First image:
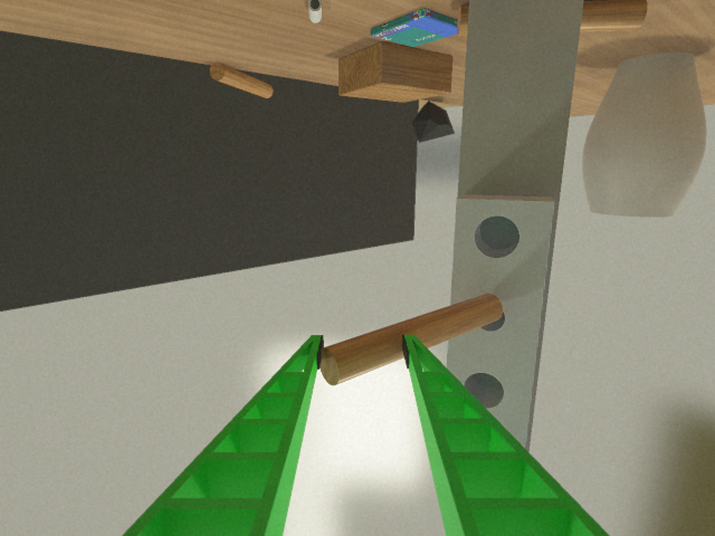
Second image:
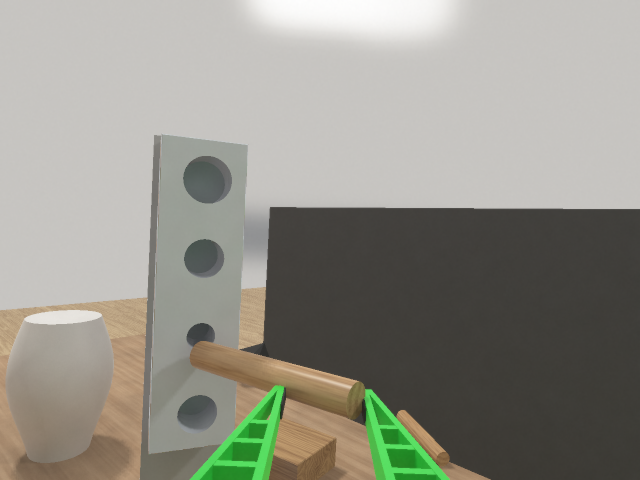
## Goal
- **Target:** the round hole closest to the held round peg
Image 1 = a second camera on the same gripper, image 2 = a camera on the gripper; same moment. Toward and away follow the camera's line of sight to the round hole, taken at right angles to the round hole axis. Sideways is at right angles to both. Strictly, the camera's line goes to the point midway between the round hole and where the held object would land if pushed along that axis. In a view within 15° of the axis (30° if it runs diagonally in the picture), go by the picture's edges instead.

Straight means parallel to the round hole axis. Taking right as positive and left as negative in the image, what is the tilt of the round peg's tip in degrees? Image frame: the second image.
-29.1°
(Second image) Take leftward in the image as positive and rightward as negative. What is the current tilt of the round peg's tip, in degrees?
29.1°
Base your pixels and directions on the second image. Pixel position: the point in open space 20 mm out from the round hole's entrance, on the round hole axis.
(206, 348)
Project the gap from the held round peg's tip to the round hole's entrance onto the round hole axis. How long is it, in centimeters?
0.6 cm
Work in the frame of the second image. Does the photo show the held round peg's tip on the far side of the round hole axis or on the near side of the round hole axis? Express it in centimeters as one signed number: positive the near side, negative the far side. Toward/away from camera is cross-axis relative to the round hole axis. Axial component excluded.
-0.6
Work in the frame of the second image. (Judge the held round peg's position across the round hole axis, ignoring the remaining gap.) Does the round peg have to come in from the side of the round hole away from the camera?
Yes
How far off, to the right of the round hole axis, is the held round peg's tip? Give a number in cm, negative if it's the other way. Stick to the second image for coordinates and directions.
-0.3
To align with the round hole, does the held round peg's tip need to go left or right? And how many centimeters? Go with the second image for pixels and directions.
right, 0.3 cm
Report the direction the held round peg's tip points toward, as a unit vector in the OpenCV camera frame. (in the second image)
[-0.80, -0.02, 0.60]
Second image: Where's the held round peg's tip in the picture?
(201, 354)
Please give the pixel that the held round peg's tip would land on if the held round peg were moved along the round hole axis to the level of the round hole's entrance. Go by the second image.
(199, 351)
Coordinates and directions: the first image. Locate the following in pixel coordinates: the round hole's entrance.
(489, 317)
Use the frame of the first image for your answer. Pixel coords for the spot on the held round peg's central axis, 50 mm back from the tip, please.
(404, 338)
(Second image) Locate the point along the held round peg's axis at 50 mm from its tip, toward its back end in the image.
(283, 378)
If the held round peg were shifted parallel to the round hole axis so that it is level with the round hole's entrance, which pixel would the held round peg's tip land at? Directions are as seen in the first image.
(491, 303)
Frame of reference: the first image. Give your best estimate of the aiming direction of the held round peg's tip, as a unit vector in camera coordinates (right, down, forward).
[0.81, -0.17, 0.56]
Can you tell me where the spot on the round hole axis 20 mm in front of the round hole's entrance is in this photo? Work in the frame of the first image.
(485, 334)
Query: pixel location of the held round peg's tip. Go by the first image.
(490, 307)
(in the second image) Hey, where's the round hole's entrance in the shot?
(201, 336)
